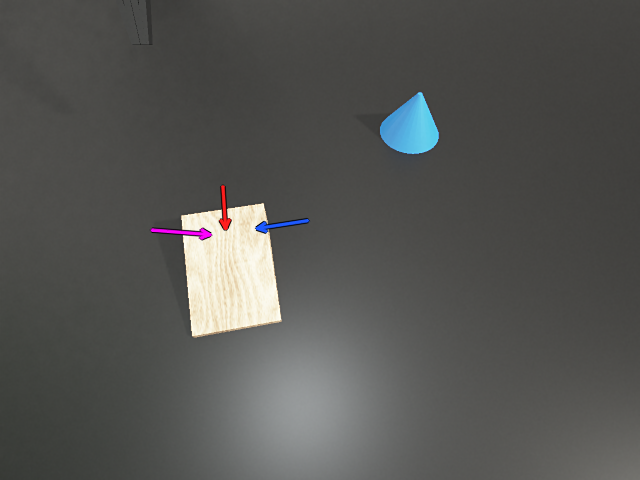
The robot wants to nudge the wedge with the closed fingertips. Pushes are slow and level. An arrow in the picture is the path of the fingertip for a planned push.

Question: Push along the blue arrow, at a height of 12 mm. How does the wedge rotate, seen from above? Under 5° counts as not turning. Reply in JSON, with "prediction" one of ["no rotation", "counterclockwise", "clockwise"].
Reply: {"prediction": "counterclockwise"}
